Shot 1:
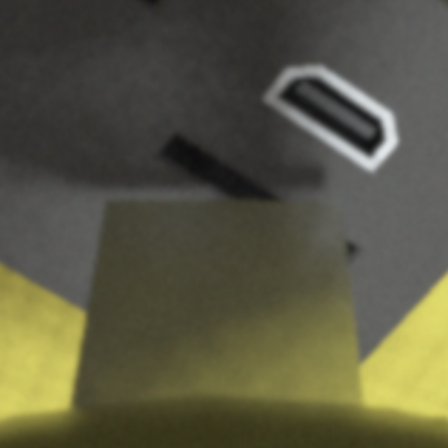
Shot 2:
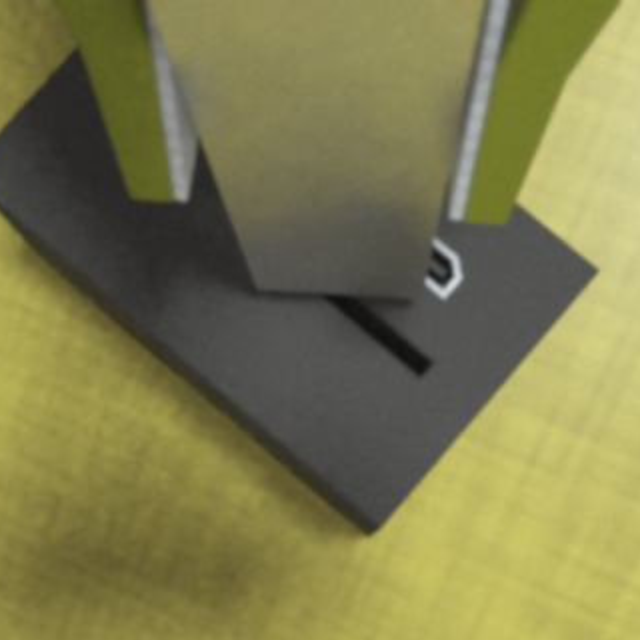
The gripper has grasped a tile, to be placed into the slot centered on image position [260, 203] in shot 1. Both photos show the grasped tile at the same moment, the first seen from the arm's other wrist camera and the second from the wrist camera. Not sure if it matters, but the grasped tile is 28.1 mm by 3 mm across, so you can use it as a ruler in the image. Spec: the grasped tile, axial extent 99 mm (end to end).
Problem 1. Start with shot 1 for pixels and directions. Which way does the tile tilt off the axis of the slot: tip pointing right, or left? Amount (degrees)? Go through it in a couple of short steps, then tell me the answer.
Tip at (223, 210)
30 mm back along its center line: (218, 355)
If it were straight, that would be at (229, 356)
The difference has a component of 11.1 px left
At about 9.8 px/mm, that's 11.1 / 9.8 = 1.1 mm
Its rear end leans asin(1.1 / 30) = 2° that way, so its tip points right
Final answer: 2° right

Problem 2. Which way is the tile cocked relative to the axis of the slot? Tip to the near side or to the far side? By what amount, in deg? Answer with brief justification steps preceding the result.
If it were straight, the tile would be seen about 30° from end-on
It's seen about 29° from end-on
Its rear end leans 30 - 29 = 1° to the near side, so its tip points to the far side
Final answer: 1° to the far side

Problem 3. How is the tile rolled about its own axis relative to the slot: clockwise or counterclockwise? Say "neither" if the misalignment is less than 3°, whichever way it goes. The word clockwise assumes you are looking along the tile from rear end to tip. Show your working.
Across its tip, its midline runs from (106, 210) to (341, 211)
Matched to the slot, that would run from (126, 148) to (316, 270)
So it's rolled about 36° counterclockwise
Final answer: counterclockwise

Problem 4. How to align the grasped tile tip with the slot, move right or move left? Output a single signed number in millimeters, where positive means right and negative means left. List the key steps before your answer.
Tip at (223, 210), slot at (260, 203)
Gap along the axis ≈ 7.5 mm
Pushed straight in, it lands at (222, 180)
Its miss has a component of 36.9 px left
Scale that way ≈ 8.01 px/mm
Offset = 36.9 / 8.01 = 4.6 mm
Final answer: +4.6

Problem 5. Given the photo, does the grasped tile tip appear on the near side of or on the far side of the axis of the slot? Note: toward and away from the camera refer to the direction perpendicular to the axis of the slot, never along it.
near side
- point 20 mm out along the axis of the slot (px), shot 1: (268, 290)
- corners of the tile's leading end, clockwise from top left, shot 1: (106, 199), (341, 199), (340, 222), (107, 221)
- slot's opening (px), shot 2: (365, 317)
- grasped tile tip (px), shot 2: (339, 285)
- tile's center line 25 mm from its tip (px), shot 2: (335, 236)
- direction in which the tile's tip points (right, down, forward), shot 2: [0.04, 0.09, 0.99]
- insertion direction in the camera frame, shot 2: [0.00, 0.09, 1.00]
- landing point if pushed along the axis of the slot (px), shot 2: (339, 297)

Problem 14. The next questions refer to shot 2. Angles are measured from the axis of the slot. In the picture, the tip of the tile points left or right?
right

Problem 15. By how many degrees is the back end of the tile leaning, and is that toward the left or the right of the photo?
2°, toward the left.
